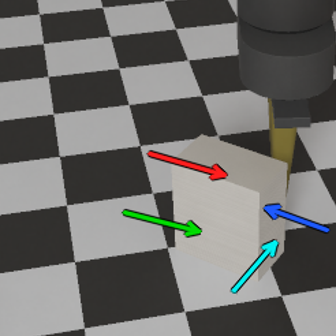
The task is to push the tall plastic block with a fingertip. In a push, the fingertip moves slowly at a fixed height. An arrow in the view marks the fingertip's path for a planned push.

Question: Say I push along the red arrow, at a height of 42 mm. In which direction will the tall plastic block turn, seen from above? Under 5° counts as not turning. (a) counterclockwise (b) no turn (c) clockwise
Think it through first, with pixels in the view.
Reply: The push goes from (149, 153) to (224, 175).
In the view, it goes mostly right.
The center of mass is at (229, 207). Projected to the push's height, it's at (229, 193).
The push's line passes above the center of mass.
Pushing right, above the center of mass, turns it clockwise.
Answer: c
